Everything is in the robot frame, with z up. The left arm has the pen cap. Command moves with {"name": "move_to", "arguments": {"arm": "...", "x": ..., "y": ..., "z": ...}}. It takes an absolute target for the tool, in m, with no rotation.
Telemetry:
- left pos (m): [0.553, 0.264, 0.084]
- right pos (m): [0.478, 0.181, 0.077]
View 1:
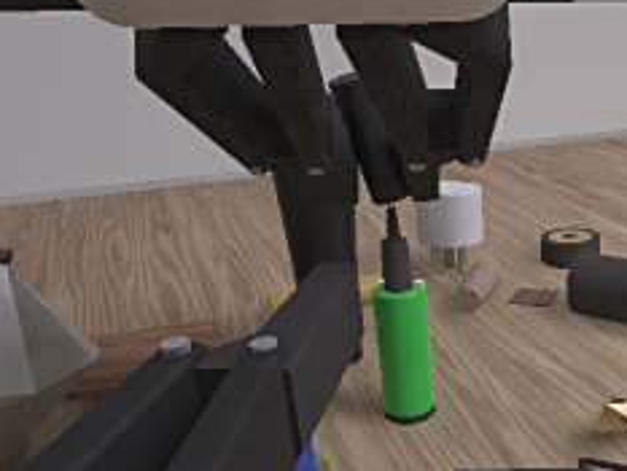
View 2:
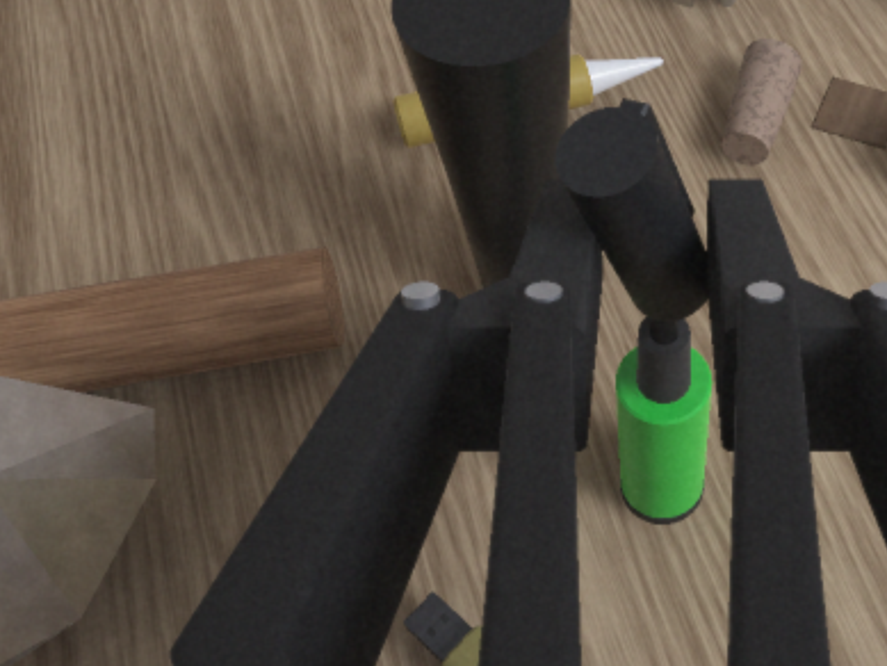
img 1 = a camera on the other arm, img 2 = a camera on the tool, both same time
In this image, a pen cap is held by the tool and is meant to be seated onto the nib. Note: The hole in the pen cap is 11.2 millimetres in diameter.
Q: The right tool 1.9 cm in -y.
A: {"name": "move_to", "arguments": {"arm": "right", "x": 0.478, "y": 0.162, "z": 0.077}}
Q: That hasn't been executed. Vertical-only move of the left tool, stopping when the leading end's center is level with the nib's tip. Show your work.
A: Now at [0.553, 0.264, 0.084]
Move by [0.000, 0.000, -0.003]
x: 0.553 + 0.000 = 0.553
y: 0.264 + 0.000 = 0.264
z: 0.084 - 0.003 = 0.081
So: {"name": "move_to", "arguments": {"arm": "left", "x": 0.553, "y": 0.264, "z": 0.081}}
